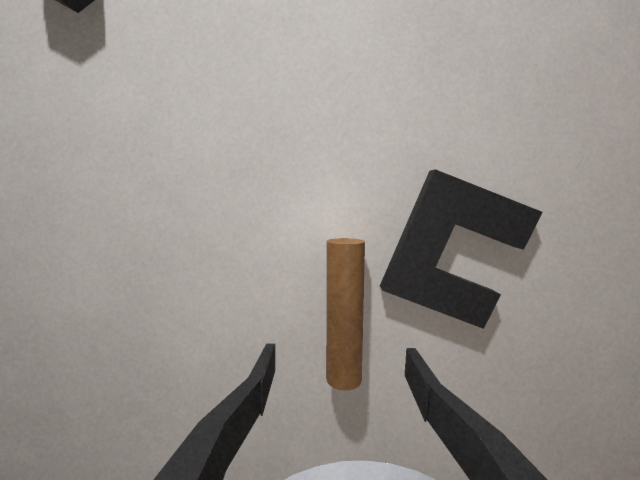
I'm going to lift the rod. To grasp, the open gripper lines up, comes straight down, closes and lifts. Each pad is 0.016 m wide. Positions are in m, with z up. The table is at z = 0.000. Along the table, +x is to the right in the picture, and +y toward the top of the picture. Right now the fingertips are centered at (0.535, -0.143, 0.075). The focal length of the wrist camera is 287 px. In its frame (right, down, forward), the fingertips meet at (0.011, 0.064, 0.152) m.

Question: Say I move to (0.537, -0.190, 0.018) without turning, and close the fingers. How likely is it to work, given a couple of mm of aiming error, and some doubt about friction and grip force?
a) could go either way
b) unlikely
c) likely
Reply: a
